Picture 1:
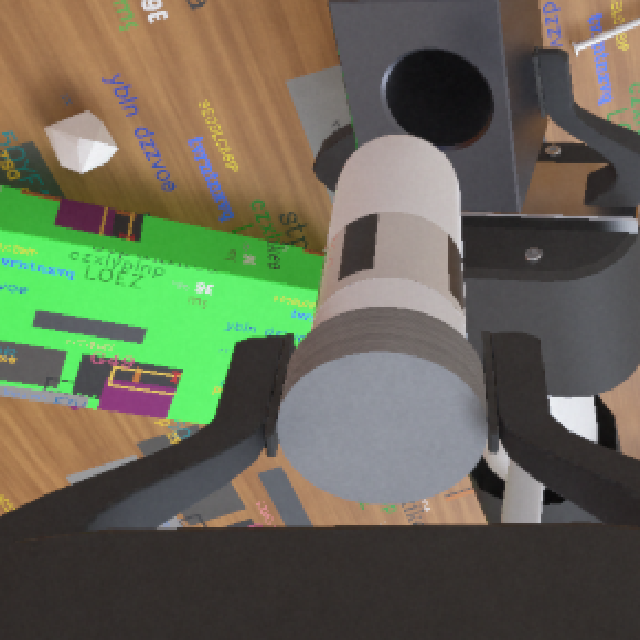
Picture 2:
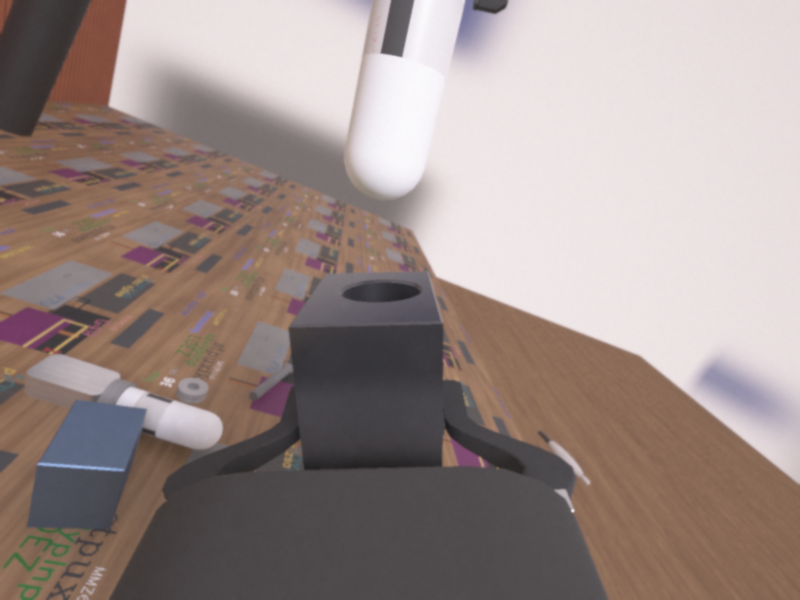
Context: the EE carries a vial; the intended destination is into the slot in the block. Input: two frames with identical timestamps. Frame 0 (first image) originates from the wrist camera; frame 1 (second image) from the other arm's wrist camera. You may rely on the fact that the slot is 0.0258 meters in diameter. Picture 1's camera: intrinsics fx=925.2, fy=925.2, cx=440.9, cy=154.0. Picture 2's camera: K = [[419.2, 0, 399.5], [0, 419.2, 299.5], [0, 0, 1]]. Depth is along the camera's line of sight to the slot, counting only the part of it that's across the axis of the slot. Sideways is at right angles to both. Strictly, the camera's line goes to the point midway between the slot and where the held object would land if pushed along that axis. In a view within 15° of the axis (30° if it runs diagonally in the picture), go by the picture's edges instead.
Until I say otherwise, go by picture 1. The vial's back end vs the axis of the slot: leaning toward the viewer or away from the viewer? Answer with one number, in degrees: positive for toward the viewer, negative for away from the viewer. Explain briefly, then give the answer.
Leading end at [400, 165]
50 mm back along its center line: [390, 318]
If it were straight, that would be at [315, 322]
The difference has a component of 30.9 px toward the viewer
At about 4.3 px/mm, that's 30.9 / 4.3 = 7.2 mm
Its back end leans asin(7.2 / 50) = 8° that way, so its leading end points away from the viewer
=> 8

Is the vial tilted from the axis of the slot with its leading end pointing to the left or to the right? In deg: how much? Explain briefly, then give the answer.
Leading end at [400, 165]
50 mm back along its center line: [390, 318]
If it were straight, that would be at [315, 322]
The difference has a component of 63.4 px to the right
At about 6.07 px/mm, that's 63.4 / 6.07 = 10.4 mm
Its back end leans asin(10.4 / 50) = 12° that way, so its leading end points to the left
=> left, 12 degrees

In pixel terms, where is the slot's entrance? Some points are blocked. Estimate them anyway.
[436, 101]

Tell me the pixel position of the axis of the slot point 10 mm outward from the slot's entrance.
[425, 121]

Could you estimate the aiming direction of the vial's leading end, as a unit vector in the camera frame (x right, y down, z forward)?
[-0.01, -0.49, 0.87]

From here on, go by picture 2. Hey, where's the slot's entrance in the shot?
[381, 289]

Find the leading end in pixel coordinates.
[376, 198]

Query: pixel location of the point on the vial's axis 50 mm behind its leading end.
[415, 18]

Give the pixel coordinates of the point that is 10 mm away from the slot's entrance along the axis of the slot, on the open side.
[380, 260]

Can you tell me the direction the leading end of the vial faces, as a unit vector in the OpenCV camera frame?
[-0.23, 0.93, 0.28]

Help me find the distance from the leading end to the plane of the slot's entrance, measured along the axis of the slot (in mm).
29.4 mm

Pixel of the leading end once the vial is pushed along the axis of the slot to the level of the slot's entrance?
[380, 289]

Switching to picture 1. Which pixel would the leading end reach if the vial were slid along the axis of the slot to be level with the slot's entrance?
[434, 100]
